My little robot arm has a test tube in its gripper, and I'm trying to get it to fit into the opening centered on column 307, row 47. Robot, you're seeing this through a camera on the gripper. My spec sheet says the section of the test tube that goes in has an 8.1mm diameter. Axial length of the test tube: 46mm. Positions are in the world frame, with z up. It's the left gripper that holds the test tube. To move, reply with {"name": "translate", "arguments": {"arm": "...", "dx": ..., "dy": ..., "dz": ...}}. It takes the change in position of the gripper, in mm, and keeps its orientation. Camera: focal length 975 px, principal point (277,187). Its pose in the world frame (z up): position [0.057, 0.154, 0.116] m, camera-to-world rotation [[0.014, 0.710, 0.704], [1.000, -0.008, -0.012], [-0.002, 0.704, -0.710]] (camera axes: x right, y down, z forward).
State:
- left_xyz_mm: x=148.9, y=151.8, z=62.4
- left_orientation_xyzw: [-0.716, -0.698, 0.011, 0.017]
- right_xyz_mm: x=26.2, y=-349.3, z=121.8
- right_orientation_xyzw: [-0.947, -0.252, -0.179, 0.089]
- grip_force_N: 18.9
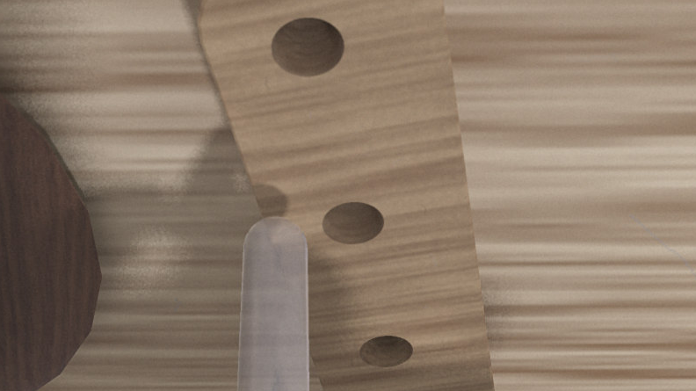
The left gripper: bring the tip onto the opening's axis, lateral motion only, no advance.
{"name": "translate", "arguments": {"arm": "left", "dx": -22.1, "dy": 4.1, "dz": 0.0}}
